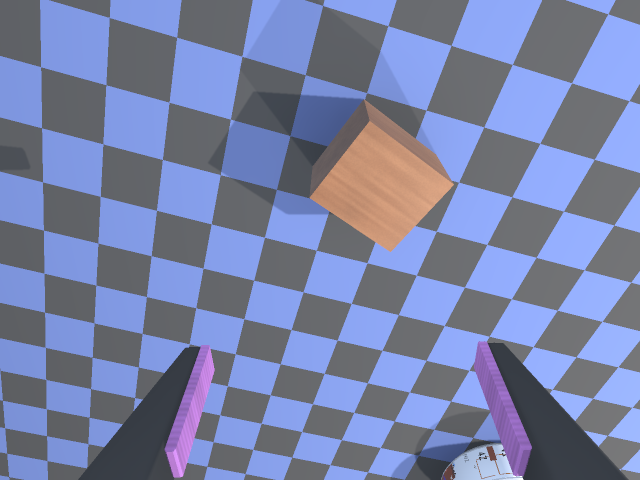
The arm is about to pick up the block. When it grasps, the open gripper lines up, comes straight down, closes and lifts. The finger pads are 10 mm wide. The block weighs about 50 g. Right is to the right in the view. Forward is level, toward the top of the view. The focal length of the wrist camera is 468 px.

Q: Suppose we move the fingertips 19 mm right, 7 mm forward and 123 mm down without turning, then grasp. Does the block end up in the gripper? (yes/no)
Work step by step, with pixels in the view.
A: Open fingertips: (304, 172) and (450, 168)
Their height above the table: 14 mm
Way in: clear.
The fingers overlap it by 26 mm from their tips.
Width at the pads: 63 mm
Once gripped, the pads press on it head-on.
Weight: about 50 g
Center of mass: (377, 174), 1 mm horizontally from the middle of where it's gripped
The pads can hold that.
Answer: yes
